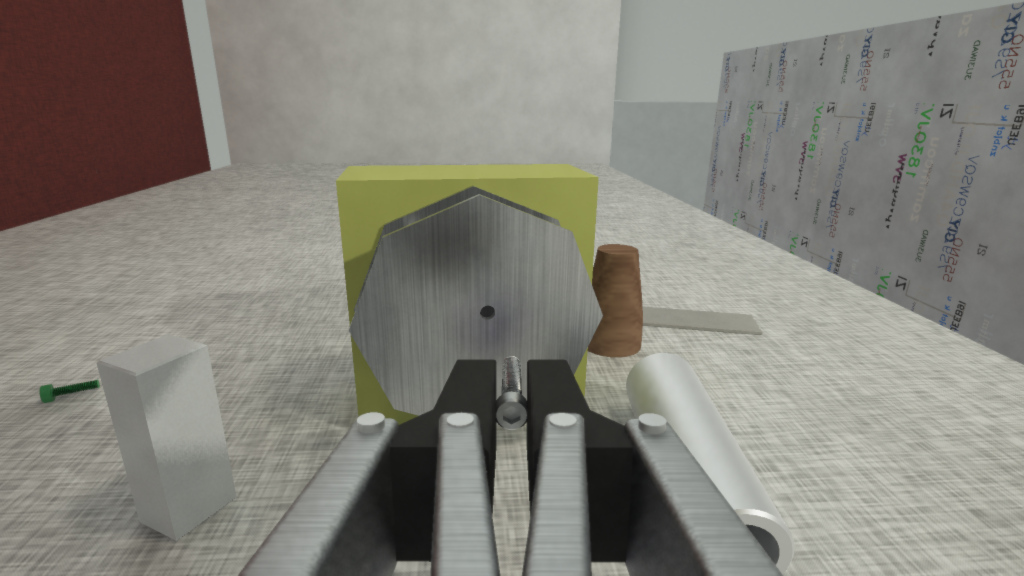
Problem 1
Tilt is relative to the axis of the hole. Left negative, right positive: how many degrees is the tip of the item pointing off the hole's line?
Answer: 8°
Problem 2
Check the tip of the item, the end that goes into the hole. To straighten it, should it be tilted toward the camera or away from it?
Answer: Toward the camera
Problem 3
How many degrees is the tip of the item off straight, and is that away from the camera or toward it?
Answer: 9°, away from the camera
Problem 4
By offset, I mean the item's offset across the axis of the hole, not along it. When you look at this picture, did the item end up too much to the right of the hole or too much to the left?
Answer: right
